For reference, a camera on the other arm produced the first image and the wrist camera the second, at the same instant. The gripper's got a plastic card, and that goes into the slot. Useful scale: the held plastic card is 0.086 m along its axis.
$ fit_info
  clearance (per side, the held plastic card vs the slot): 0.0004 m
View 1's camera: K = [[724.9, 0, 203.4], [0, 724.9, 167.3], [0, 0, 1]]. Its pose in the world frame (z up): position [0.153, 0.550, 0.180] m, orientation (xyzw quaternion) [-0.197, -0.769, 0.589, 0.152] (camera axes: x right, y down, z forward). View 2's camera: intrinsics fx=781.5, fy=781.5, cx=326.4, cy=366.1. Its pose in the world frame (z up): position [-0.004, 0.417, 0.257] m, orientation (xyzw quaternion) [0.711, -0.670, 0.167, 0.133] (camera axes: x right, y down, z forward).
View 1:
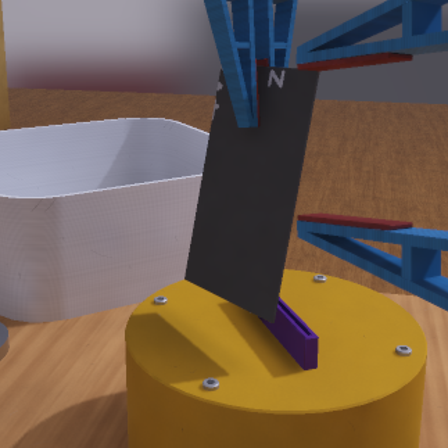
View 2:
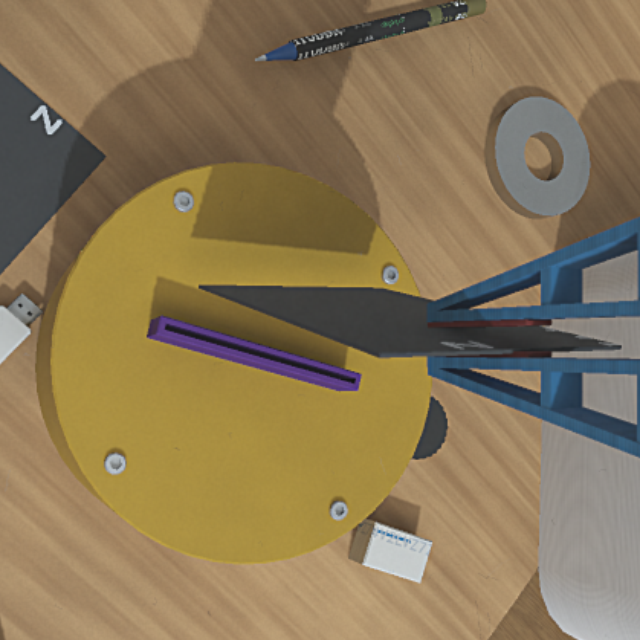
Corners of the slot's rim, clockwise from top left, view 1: (249, 273), (253, 273), (311, 333), (306, 334)
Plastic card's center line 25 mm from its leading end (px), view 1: (237, 232)
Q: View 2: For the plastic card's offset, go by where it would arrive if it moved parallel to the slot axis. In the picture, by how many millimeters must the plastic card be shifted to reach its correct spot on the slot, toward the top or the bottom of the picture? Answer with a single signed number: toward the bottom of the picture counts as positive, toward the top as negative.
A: +15.5 mm
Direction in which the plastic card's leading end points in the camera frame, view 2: [-0.47, -0.21, 0.86]
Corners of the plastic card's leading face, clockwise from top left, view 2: (203, 284), (376, 287), (376, 290), (203, 288)
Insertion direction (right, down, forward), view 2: [-0.42, 0.03, 0.91]
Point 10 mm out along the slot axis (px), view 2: (278, 353)
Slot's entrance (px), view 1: (277, 301)
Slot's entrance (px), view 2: (265, 355)
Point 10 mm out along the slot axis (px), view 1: (278, 276)
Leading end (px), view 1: (225, 299)
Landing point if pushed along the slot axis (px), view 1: (225, 304)
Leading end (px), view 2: (295, 287)
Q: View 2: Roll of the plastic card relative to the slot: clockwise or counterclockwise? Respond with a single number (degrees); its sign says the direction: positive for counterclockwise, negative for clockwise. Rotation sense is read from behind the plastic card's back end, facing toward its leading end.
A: 16
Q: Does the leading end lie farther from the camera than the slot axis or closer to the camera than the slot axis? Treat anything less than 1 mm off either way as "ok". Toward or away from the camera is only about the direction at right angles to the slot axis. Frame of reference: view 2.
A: Farther
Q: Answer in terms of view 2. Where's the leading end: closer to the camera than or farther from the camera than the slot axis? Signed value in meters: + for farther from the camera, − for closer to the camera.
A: 0.0120
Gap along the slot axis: 0.0020 m
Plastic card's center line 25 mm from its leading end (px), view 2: (340, 301)
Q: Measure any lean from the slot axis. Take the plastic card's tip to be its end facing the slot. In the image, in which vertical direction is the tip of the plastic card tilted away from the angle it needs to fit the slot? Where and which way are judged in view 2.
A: Up
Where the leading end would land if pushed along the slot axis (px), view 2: (292, 288)
